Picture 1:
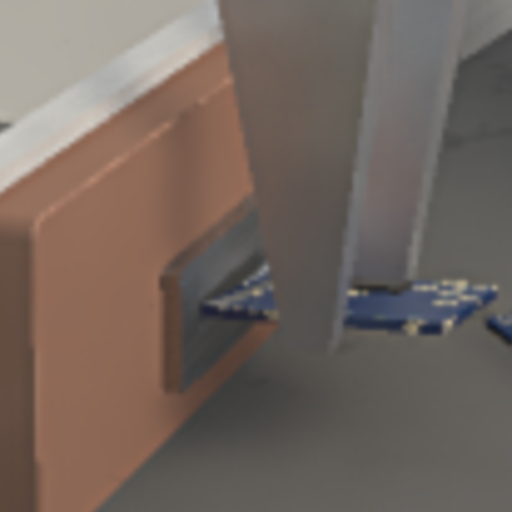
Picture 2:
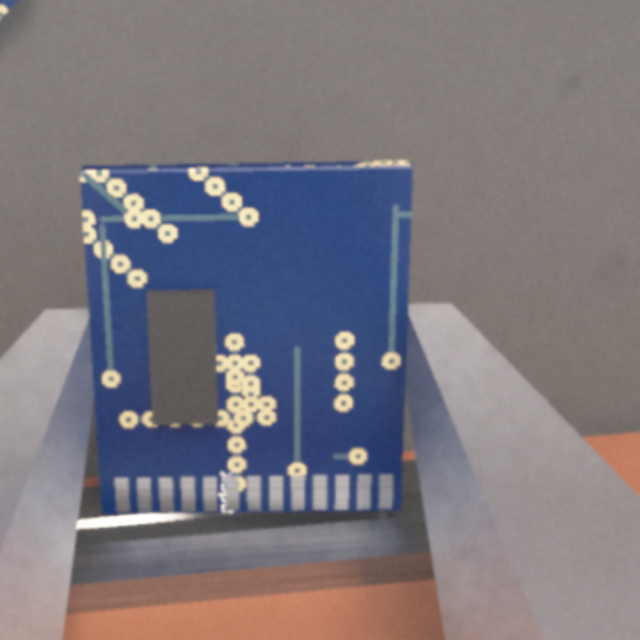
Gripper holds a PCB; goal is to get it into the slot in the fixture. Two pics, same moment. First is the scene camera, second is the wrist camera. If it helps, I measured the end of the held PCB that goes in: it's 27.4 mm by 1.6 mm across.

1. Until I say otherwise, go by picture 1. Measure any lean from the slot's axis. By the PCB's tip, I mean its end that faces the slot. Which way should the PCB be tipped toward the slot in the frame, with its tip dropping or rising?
rising
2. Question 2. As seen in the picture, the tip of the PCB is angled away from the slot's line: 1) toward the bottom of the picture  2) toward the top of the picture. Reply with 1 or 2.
1
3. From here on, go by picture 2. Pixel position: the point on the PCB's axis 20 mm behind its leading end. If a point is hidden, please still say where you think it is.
[248, 312]
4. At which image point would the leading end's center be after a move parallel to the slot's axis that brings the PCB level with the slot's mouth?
[251, 512]
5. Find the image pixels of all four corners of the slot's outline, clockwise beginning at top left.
[66, 524], [380, 497], [389, 515], [69, 543]
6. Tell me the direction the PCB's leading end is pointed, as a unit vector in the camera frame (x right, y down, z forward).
[0.02, 0.91, 0.41]
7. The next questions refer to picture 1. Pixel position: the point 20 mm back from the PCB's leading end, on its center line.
[375, 303]
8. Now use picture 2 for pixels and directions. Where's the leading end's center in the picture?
[251, 509]
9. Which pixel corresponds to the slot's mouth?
[228, 519]
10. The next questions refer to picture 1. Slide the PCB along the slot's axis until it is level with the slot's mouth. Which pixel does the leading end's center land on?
[233, 292]
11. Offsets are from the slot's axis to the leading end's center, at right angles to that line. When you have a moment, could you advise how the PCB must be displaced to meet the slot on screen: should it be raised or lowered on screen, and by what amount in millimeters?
Raised, 2 mm
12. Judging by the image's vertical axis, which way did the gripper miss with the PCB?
Down
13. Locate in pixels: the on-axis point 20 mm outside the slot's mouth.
[377, 298]
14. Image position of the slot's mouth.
[239, 280]
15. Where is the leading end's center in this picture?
[235, 293]
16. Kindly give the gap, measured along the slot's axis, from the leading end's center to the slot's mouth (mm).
0 mm
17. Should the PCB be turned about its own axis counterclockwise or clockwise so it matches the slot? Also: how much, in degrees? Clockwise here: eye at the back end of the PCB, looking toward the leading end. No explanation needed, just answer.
Counterclockwise, 9 degrees
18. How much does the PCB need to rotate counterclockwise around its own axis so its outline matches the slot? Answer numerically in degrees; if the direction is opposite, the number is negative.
+9
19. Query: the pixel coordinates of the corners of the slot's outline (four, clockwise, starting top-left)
[200, 304], [276, 235], [276, 258], [200, 328]
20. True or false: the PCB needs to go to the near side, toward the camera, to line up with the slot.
False
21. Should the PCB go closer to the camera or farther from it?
Farther
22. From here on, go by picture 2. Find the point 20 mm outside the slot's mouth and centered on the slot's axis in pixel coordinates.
[226, 316]
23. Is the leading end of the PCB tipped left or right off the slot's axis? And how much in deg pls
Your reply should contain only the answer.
Right, 1 degree
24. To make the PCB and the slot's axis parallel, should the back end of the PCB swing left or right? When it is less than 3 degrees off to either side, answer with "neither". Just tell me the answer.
neither
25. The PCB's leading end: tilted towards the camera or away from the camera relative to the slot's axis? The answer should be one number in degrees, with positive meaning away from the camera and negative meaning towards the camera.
+3
